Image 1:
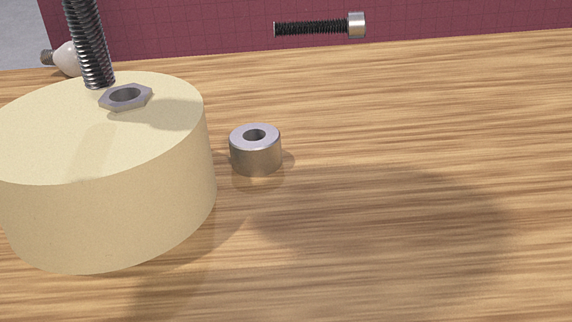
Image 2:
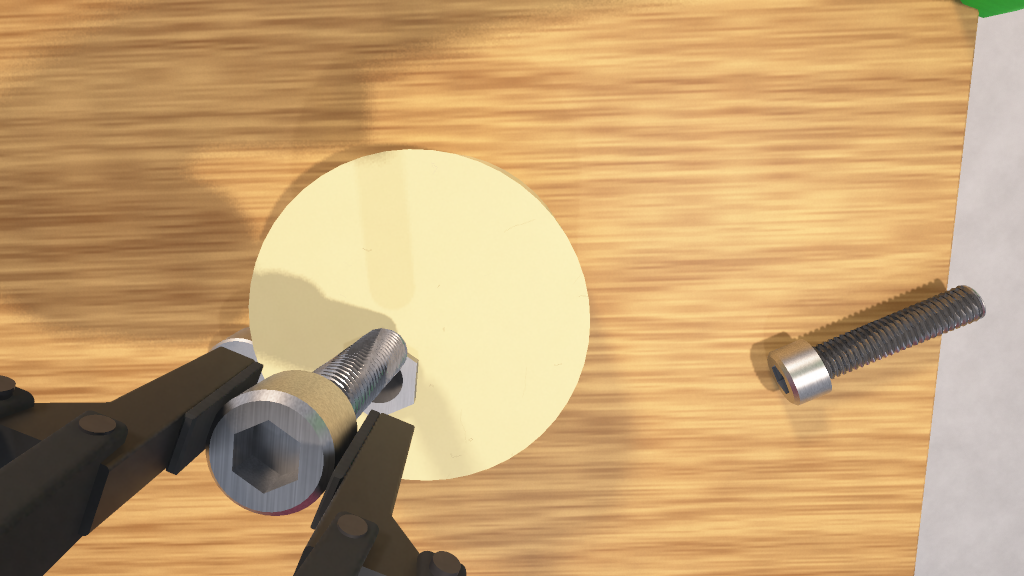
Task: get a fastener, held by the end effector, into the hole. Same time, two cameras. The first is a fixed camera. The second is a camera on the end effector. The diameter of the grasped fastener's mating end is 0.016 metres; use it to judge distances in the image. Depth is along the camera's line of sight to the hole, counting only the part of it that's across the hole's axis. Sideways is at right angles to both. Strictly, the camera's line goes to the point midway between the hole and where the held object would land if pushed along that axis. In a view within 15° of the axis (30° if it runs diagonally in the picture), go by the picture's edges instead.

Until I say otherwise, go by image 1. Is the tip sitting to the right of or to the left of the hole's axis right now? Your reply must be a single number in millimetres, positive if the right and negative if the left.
-11
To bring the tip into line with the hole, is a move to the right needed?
Yes
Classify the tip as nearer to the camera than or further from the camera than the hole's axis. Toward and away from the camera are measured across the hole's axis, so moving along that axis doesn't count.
Nearer
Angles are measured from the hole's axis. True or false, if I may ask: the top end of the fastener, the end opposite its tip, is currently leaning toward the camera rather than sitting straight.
True
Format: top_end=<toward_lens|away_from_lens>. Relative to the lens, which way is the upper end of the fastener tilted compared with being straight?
top_end=toward_lens
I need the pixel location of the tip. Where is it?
[100, 83]
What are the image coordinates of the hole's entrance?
[125, 94]
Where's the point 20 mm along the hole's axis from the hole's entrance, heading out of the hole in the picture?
[116, 61]
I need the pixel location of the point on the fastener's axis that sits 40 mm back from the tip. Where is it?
[81, 10]
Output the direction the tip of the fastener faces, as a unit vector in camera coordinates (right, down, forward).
[0.03, 0.79, 0.62]
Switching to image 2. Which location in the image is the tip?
[383, 351]
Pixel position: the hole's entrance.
[378, 379]
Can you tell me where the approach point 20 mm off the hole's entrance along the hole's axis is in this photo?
[363, 401]
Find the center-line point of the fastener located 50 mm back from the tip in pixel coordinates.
[329, 400]
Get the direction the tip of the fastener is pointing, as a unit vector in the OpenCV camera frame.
[0.05, -0.13, 0.99]
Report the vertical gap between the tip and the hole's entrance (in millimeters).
14 mm
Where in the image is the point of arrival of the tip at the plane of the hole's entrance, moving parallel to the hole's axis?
[393, 338]
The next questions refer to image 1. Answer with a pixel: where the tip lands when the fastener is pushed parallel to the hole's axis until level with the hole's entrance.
[107, 107]
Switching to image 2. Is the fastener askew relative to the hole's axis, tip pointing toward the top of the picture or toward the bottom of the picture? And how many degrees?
Down, 4°
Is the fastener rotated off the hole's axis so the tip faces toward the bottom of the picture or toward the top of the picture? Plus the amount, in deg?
Down, 4°
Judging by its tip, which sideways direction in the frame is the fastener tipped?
Right
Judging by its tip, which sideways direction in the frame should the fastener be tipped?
Left
